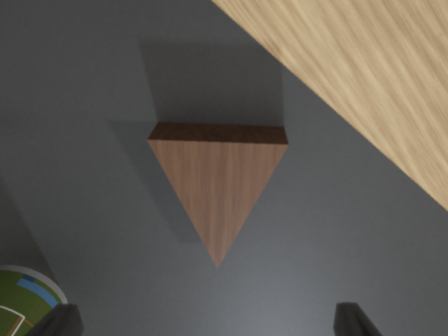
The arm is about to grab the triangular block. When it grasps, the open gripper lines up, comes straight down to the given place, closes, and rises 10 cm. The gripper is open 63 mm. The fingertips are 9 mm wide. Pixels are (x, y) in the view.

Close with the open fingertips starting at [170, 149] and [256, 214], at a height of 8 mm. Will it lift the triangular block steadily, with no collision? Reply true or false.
false
